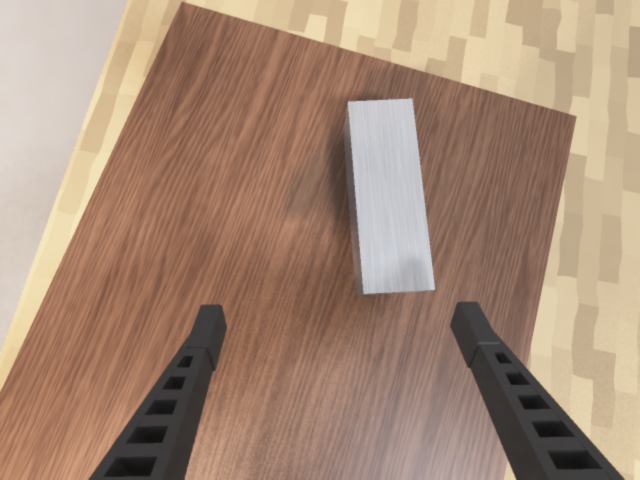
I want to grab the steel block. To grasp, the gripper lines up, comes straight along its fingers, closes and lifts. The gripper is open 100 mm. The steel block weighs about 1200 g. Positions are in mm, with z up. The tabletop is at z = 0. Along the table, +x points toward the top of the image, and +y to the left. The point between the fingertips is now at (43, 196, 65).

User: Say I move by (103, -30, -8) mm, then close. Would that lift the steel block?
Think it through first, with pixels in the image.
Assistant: Open fingertips: (296, 111) and (489, 110)
Their height above the table: 57 mm
Way in: clear.
Between the pads: nothing. They close 24 mm to the side of it.
Answer: No

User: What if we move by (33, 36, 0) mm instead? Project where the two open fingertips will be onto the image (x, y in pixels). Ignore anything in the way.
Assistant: (148, 242) and (368, 240)

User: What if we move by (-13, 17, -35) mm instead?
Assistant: (209, 338) and (397, 336)

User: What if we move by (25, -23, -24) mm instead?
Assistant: (283, 264) and (475, 263)

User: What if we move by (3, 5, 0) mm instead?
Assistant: (214, 308) and (441, 306)

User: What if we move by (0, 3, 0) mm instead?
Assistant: (217, 316) and (445, 314)

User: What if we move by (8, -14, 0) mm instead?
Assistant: (258, 297) and (483, 295)
